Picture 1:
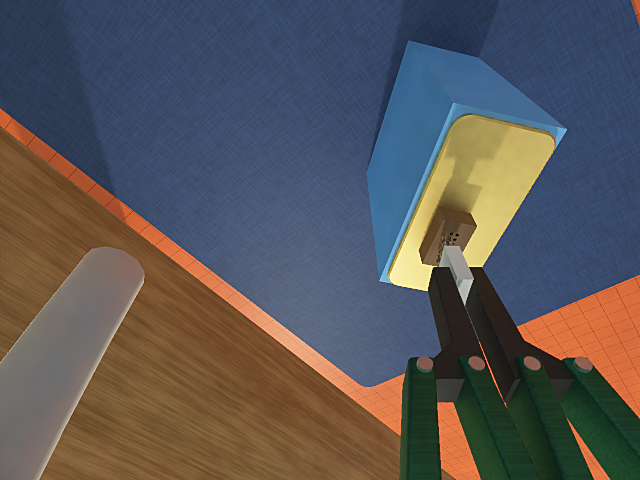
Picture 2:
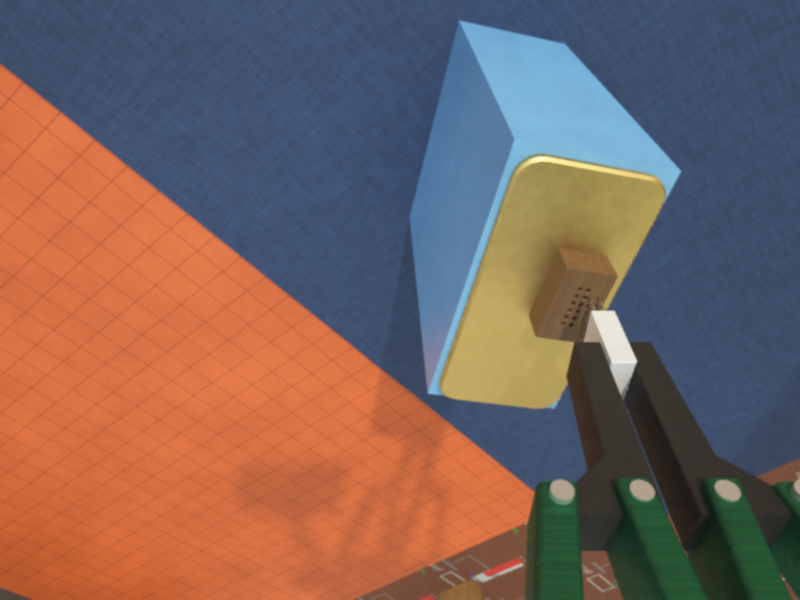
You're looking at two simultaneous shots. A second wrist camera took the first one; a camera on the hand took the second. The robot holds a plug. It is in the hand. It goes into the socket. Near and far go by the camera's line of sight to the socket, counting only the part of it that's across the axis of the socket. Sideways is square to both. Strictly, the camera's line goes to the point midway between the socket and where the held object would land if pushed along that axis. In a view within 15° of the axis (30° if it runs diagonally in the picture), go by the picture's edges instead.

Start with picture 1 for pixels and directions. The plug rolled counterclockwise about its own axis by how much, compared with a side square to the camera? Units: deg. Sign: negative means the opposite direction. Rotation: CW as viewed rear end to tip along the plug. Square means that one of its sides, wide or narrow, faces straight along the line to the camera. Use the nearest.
-27
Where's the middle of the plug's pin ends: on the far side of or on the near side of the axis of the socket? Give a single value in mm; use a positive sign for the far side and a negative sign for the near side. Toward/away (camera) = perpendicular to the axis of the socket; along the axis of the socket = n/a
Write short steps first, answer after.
Picture 1: tip at (442, 248), socket at (448, 245)
Picture 2: tip at (589, 315), socket at (575, 307)
Let g be the gap along the axis, d the offset away from picture 1's camera, and s the offset to the right in picture 1
s ≈ -2.7 mm
In picture 1 it looks 0.5 mm out along the axis: 0.65 g + 0.76 d + 0.01 s = 0.5
In picture 2 it looks 3.5 mm out along the axis: 0.67 g - 0.74 d - 0.03 s = 3.5
Solving: g = 3.0 mm, d = -1.9 mm
=> -1.9
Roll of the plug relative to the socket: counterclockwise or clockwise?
Counterclockwise
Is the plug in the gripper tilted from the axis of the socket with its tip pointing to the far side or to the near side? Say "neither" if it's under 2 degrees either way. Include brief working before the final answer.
Tip at (442, 248)
20 mm back along its center line: (455, 280)
If it were straight, that would be at (453, 280)
The difference has a component of 0.9 px to the far side
At about 1.82 px/mm, that's 0.9 / 1.82 = 0.5 mm
Its rear end leans asin(0.5 / 20) = 1° that way, so its tip points to the near side
=> neither
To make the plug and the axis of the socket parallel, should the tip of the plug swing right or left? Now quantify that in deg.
Right, 2 degrees
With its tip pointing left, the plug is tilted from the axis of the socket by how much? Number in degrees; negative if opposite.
2
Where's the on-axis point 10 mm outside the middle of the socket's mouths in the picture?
(453, 260)
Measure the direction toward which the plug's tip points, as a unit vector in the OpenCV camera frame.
[0.00, -0.61, 0.79]
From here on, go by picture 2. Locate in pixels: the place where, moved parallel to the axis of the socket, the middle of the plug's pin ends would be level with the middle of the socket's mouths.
(586, 309)
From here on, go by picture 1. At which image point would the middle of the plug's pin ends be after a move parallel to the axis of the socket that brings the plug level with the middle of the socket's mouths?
(441, 244)
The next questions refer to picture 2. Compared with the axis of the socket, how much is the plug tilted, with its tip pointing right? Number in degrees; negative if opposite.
2
